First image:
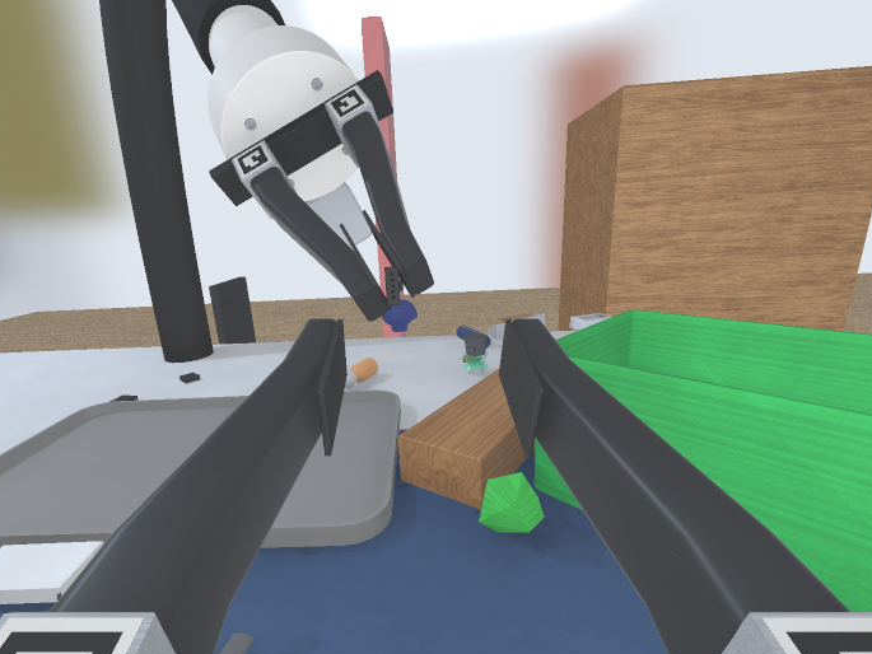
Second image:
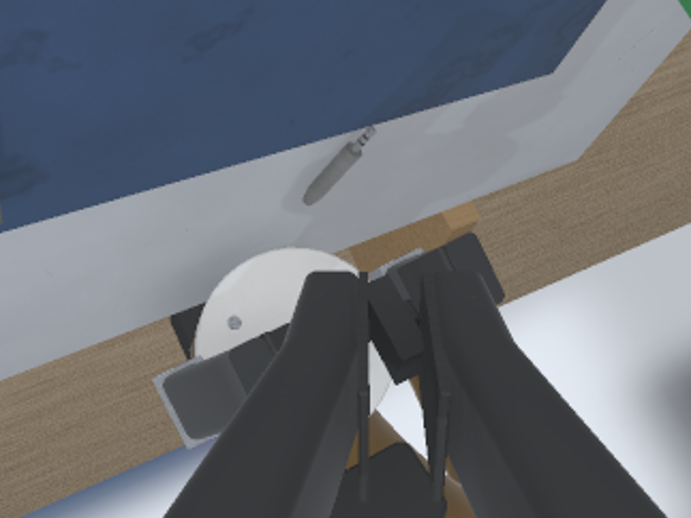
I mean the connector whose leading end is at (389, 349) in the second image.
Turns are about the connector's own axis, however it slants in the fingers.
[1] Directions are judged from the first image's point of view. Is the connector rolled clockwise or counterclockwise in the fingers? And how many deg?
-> Clockwise, 26 degrees
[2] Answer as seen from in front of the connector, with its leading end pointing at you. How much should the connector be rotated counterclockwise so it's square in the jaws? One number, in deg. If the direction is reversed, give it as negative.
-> 26
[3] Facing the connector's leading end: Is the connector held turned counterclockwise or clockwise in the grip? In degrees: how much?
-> Clockwise, 26 degrees
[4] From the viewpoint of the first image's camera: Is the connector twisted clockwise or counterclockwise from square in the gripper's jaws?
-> Clockwise
